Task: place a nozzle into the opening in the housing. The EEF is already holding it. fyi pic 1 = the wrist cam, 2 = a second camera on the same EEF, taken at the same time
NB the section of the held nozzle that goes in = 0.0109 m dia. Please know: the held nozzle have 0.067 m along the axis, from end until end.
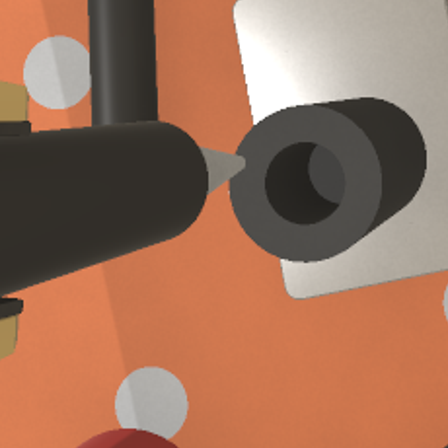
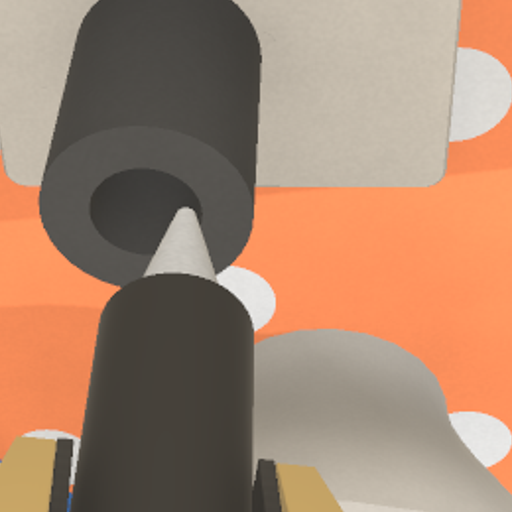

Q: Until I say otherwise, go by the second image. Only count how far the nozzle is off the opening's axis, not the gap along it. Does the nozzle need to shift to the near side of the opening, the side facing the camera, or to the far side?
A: far
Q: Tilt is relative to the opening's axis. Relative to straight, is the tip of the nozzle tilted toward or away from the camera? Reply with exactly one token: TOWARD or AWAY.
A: AWAY
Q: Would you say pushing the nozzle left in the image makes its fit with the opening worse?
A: No
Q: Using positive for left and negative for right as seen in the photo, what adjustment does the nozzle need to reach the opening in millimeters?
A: +4.6 mm
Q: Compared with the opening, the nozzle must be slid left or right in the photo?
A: Left
